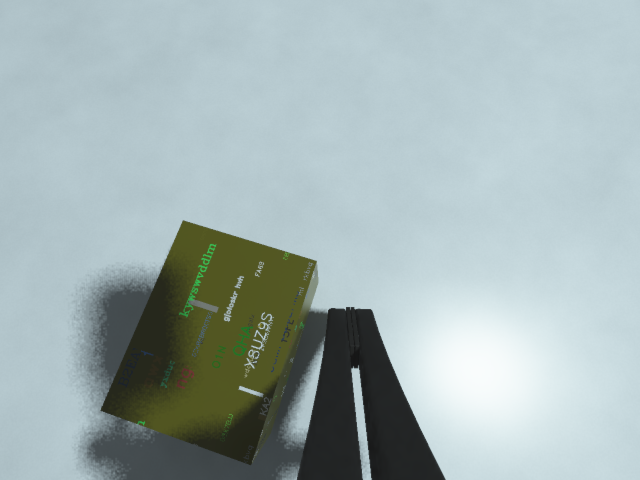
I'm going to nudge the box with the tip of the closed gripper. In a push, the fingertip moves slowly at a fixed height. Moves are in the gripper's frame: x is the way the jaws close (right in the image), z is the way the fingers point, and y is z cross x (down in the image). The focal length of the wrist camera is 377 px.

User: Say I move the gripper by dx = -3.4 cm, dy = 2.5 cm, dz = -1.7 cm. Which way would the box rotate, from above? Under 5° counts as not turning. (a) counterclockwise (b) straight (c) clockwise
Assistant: c
